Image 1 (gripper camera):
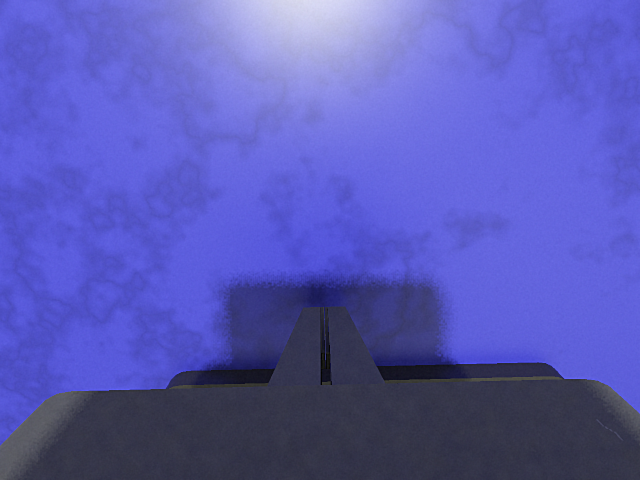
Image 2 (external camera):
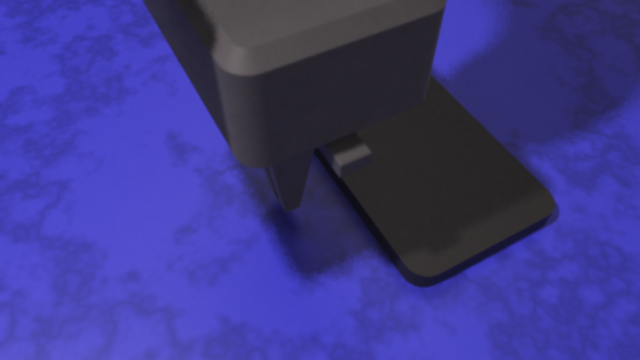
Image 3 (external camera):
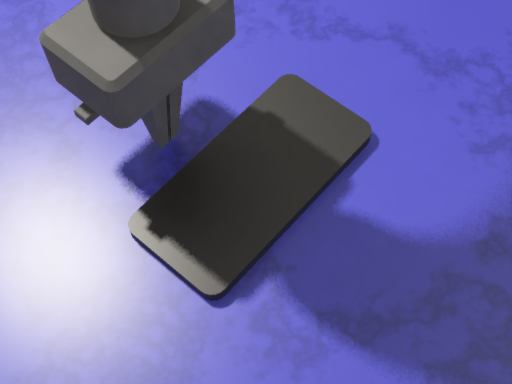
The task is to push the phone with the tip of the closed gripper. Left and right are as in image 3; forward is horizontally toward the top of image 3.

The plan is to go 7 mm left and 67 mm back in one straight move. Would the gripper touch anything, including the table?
Yes
